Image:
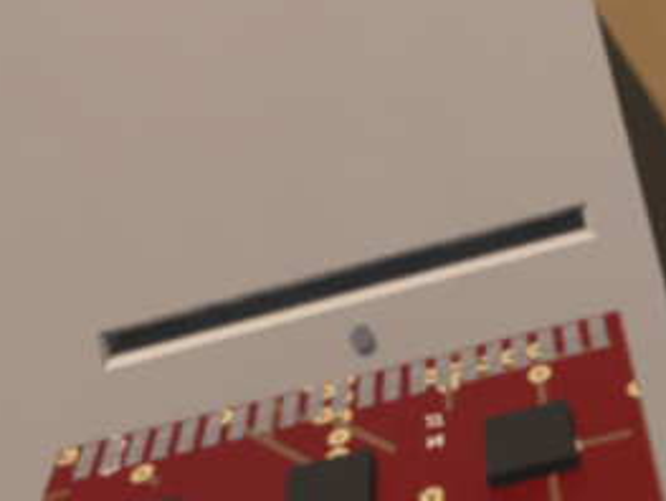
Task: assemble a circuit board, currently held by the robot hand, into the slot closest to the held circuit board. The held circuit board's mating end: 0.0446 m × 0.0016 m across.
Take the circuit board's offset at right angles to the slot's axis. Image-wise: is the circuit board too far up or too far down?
Too far down

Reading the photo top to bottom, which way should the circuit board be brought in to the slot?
Toward the top

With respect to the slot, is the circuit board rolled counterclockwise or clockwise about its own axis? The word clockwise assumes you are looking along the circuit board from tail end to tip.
counterclockwise

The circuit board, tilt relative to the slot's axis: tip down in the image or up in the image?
up

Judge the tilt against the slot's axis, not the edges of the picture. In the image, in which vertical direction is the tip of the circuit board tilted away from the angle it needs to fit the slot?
Up

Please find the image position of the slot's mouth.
(350, 284)

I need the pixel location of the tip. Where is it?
(341, 388)

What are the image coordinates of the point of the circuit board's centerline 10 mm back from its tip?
(332, 482)

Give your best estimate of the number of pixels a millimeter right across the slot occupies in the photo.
10.9

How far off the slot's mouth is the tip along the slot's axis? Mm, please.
Can't tell exactly from nearly end-on: roughly 11 to 27 mm. A look from the side would settle it.

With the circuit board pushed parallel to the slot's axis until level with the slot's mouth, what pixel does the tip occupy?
(341, 314)

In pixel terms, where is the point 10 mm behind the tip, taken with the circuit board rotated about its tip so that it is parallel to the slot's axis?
(341, 436)
